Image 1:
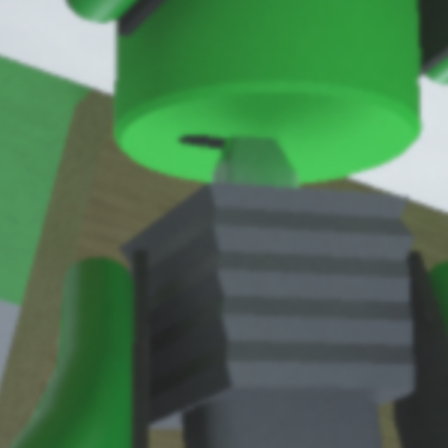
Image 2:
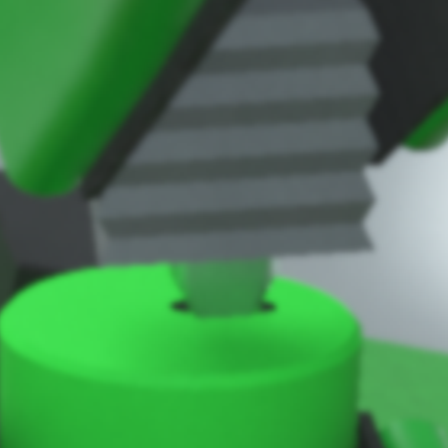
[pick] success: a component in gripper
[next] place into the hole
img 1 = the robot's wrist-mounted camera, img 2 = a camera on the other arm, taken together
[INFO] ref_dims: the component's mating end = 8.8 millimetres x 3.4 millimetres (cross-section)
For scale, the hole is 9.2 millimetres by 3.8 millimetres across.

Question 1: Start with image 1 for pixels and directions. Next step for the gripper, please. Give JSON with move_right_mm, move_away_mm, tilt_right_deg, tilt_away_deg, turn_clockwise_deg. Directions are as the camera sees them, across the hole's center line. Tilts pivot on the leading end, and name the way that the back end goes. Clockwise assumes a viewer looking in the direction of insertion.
{"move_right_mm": -2.9, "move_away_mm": 4.6, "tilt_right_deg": -5, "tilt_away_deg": 1, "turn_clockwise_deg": 0}

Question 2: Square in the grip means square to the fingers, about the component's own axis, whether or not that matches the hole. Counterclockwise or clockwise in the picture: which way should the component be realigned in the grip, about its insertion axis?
counterclockwise

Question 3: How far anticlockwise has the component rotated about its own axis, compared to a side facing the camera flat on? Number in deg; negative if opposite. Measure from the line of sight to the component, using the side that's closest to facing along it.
-30
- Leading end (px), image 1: (251, 140)
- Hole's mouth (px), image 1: (221, 143)
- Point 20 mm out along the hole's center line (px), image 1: (222, 341)
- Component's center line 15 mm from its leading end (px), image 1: (267, 290)
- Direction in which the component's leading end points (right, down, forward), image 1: [-0.08, -0.95, 0.29]
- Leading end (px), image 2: (225, 313)
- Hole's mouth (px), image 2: (223, 306)
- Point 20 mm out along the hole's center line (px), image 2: (233, 70)
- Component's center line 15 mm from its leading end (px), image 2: (221, 135)
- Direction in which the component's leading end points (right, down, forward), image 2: [0.07, 0.91, 0.40]
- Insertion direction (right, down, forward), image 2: [0.00, 0.94, 0.35]
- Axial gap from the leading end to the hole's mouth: 1 mm
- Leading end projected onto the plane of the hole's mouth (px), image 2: (224, 327)
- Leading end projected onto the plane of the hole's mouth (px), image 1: (251, 128)
